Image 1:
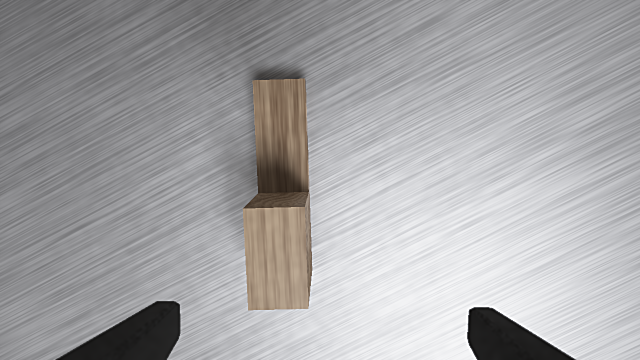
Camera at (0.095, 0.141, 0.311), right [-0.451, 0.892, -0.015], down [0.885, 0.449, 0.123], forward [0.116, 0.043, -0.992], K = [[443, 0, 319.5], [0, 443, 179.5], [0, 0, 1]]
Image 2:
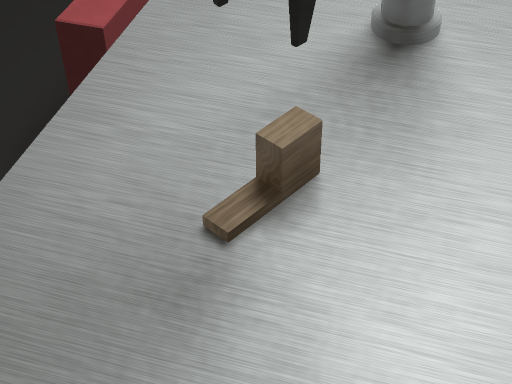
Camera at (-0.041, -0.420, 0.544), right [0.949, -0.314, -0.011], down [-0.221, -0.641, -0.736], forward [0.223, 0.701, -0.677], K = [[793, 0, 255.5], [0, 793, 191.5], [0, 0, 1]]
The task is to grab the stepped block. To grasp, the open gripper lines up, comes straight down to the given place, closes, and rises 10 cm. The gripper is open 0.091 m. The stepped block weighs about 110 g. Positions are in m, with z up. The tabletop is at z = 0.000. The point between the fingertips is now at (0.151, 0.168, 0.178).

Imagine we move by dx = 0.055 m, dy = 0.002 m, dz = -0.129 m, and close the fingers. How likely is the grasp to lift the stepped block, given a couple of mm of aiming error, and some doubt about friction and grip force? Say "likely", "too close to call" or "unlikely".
too close to call

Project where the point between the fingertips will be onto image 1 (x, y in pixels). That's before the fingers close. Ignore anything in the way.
(288, 306)
